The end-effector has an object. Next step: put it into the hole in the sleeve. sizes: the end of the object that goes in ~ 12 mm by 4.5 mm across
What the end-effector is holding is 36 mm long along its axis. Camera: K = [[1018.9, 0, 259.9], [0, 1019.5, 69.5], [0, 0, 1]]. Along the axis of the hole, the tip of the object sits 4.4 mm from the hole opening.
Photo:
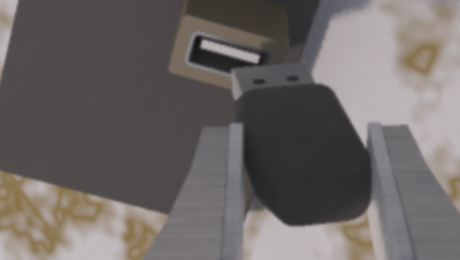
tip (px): [268, 77]
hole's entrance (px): [228, 58]
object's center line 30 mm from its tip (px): [312, 175]
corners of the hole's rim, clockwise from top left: [195, 33], [270, 54], [261, 82], [186, 61]
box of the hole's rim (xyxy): [186, 33, 270, 82]
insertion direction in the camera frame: [0.00, -0.38, 0.93]
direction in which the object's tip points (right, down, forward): [-0.19, -0.43, 0.88]
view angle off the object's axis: 29°
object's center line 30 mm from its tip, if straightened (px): [270, 163]
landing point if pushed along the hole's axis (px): [268, 66]

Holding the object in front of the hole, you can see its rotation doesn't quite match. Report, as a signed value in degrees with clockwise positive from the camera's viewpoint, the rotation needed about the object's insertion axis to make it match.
+18 degrees

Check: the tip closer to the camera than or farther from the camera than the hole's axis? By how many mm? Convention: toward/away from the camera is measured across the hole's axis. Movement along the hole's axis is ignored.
farther, 1 mm

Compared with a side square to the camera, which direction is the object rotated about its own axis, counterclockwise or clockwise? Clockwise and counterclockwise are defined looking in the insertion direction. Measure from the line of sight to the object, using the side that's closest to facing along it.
clockwise

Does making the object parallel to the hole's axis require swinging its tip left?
no

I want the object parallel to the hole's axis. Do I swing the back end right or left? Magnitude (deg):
left, 11°

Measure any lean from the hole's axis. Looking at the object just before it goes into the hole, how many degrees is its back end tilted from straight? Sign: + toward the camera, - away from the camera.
-4°

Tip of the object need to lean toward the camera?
No
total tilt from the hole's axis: 12°
